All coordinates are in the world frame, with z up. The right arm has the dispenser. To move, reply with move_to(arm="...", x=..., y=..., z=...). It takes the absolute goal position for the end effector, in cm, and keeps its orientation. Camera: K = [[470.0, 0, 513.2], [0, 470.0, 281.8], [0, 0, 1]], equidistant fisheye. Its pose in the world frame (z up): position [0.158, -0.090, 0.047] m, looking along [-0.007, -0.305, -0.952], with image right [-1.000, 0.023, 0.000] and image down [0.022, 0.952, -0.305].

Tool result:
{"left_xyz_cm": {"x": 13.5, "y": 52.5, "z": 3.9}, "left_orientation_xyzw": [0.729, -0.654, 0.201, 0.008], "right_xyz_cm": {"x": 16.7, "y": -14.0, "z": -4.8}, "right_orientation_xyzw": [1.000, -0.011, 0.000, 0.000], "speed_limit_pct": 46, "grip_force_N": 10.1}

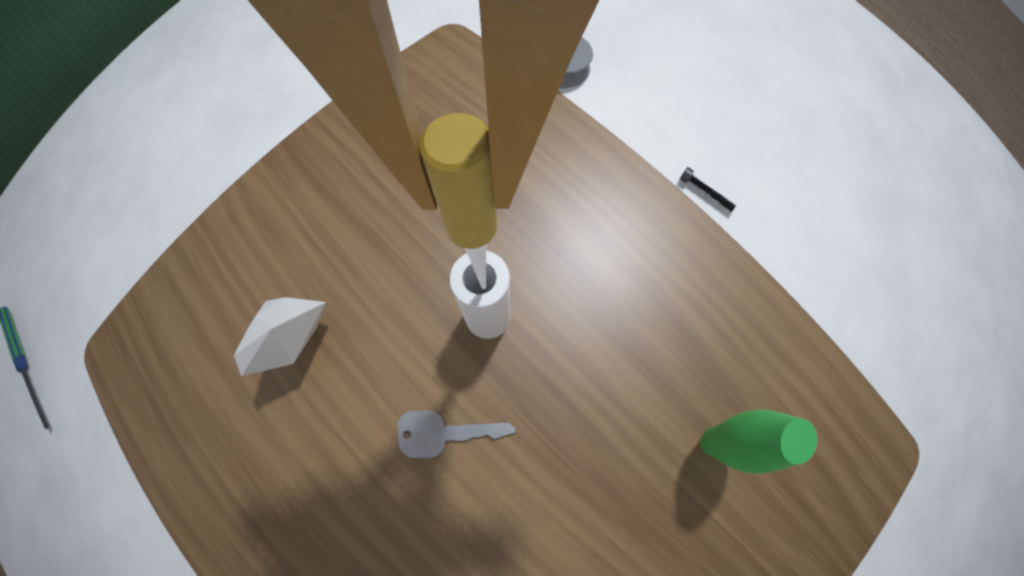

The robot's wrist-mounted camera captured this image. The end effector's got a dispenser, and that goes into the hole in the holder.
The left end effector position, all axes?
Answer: {"x": 13.5, "y": 52.5, "z": 3.9}
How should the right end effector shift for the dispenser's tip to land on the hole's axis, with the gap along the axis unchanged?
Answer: move_to(arm="right", x=16.9, y=-14.4, z=-4.8)
